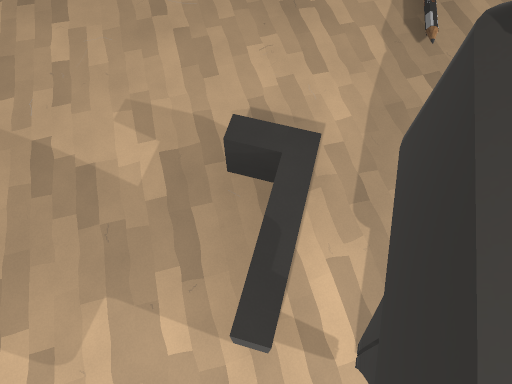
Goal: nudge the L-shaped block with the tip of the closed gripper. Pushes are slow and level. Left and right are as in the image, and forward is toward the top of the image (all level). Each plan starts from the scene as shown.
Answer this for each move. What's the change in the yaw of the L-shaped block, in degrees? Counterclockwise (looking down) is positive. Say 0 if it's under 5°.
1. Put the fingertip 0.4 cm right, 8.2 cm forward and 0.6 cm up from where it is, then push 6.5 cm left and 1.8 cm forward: 39
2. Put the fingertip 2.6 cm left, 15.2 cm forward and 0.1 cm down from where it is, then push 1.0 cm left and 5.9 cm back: 0
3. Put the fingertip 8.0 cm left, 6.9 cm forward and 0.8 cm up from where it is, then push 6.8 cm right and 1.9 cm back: 24
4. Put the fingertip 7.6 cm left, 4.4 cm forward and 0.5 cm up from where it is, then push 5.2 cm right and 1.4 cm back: 32
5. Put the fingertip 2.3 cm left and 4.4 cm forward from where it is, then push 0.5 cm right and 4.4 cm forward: 0
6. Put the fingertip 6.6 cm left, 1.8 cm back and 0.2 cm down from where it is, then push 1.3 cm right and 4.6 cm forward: 0
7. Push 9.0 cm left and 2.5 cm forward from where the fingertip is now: -39
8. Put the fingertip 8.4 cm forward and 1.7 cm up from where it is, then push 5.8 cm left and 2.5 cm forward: 36
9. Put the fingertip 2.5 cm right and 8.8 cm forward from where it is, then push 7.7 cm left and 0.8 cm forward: 34
